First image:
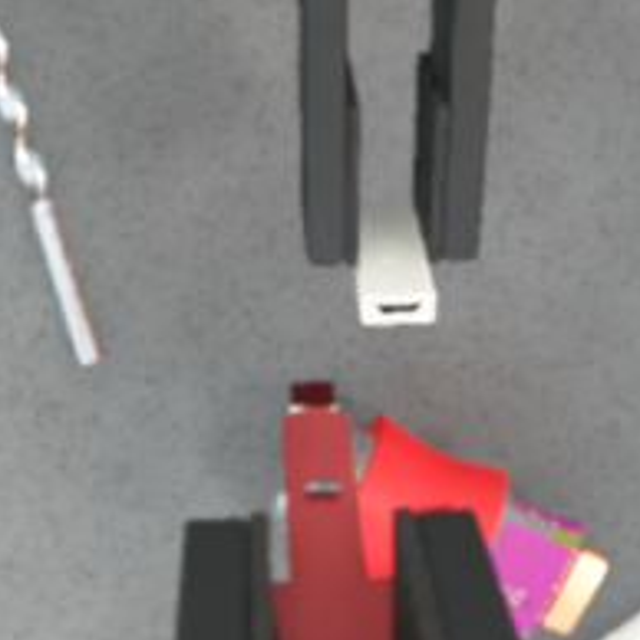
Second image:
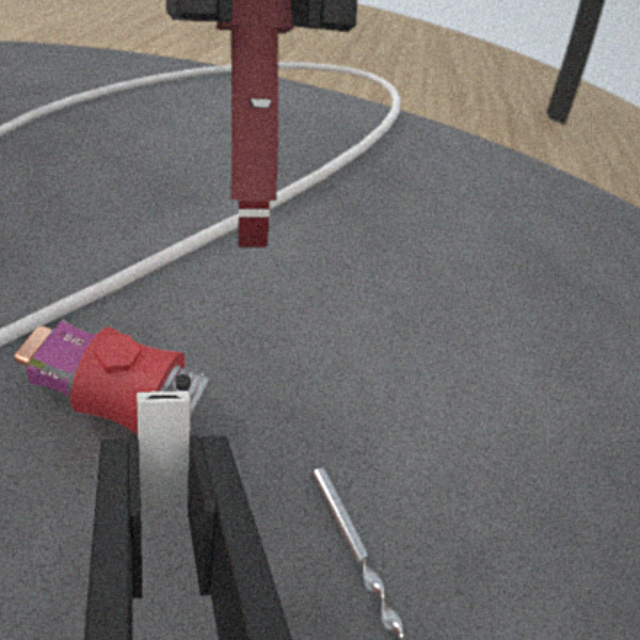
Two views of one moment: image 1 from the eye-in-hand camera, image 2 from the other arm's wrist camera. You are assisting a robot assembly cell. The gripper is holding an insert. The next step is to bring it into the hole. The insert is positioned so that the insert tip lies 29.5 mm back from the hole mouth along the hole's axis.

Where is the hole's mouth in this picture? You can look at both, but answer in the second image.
(163, 396)
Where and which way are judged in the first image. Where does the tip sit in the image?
(311, 383)
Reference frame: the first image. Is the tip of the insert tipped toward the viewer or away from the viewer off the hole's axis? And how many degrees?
4° away
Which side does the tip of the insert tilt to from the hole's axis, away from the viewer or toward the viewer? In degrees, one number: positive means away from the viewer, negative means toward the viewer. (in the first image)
4
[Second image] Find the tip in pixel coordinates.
(252, 247)
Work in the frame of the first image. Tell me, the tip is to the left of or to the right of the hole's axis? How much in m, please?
0.0117 m left
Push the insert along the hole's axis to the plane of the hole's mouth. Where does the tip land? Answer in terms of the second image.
(244, 421)
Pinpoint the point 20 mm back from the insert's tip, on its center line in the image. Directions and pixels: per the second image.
(255, 117)
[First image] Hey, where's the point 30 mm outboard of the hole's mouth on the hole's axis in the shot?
(426, 458)
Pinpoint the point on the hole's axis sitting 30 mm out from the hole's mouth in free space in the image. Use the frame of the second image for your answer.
(161, 235)
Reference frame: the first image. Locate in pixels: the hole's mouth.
(398, 308)
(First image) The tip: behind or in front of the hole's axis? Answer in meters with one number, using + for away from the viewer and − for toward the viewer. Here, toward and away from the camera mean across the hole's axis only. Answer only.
-0.0131
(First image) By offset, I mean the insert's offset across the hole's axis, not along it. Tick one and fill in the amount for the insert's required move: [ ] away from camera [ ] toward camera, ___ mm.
Away from camera, 13.1 mm
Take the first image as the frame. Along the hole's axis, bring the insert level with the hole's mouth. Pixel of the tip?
(299, 240)
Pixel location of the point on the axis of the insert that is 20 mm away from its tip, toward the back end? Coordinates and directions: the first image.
(321, 500)
